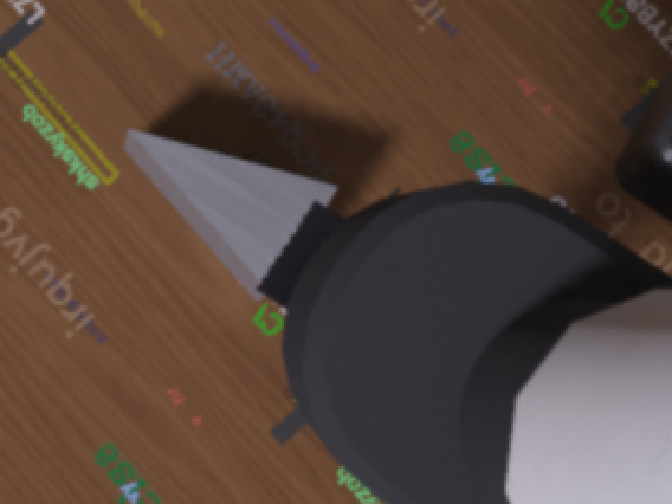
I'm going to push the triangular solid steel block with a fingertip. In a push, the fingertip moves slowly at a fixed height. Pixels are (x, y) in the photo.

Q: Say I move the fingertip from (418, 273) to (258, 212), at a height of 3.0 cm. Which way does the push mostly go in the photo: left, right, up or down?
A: left

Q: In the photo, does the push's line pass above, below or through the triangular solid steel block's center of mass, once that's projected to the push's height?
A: Through it

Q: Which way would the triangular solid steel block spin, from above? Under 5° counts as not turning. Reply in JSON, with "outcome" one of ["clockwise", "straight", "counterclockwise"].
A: {"outcome": "straight"}
